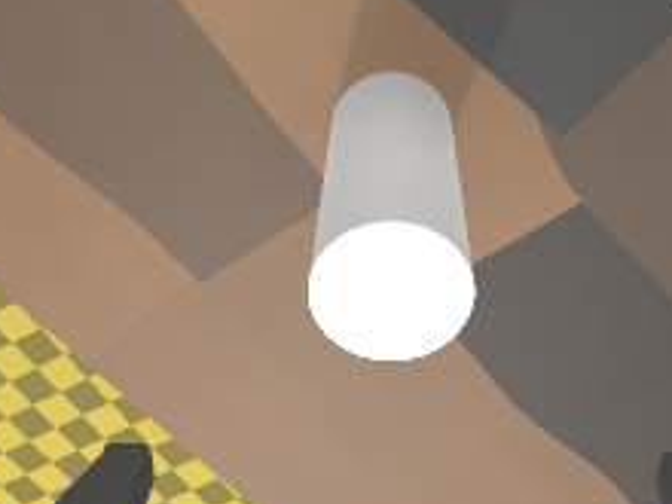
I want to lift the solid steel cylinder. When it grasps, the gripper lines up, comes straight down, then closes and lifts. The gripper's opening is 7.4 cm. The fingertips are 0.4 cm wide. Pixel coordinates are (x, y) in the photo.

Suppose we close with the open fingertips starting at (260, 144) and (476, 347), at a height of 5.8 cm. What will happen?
It's held firmly, and lifts cleanly.
